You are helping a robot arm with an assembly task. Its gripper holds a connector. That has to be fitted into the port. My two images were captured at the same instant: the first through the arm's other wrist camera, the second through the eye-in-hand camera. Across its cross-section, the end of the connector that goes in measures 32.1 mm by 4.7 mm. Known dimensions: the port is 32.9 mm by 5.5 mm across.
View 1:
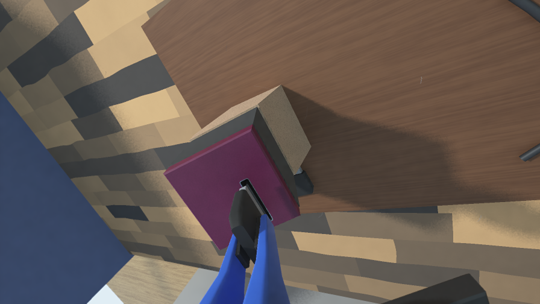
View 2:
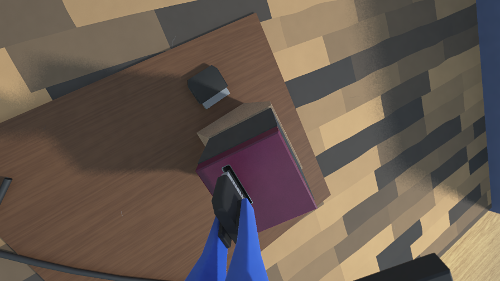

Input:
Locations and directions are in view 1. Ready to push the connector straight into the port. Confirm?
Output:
Yes. It's lined up and straight, so push it straight in.
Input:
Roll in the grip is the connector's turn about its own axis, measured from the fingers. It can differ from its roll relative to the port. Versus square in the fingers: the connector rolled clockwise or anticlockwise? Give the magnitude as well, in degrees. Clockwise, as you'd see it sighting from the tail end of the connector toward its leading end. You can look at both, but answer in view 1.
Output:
0 deg
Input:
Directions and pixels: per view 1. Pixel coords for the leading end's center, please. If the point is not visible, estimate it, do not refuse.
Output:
[256, 208]
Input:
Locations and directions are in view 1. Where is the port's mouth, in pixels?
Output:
[256, 201]
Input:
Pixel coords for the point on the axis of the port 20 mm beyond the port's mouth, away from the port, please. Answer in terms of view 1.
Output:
[255, 221]
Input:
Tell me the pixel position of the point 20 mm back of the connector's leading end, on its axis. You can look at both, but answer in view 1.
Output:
[254, 229]
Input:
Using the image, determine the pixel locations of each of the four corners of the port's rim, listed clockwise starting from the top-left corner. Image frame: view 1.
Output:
[239, 182], [247, 178], [272, 219], [265, 223]
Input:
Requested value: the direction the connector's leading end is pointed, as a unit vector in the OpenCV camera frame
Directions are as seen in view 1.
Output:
[0.00, -0.35, 0.94]
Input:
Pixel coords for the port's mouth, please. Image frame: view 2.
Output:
[237, 186]
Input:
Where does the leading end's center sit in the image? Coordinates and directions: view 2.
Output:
[237, 192]
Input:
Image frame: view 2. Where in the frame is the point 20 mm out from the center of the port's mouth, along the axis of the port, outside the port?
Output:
[236, 204]
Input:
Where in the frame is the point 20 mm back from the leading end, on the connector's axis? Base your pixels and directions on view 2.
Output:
[235, 212]
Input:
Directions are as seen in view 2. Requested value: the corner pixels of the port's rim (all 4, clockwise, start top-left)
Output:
[221, 168], [229, 164], [252, 202], [245, 205]
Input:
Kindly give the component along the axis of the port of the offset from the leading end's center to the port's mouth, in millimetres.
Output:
8
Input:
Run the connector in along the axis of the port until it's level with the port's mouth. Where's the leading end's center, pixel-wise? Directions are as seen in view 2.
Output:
[237, 186]
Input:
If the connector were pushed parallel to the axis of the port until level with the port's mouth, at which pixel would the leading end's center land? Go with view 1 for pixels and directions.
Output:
[256, 201]
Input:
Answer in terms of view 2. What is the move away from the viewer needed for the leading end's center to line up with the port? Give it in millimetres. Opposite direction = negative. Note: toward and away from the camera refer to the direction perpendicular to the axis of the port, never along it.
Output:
0
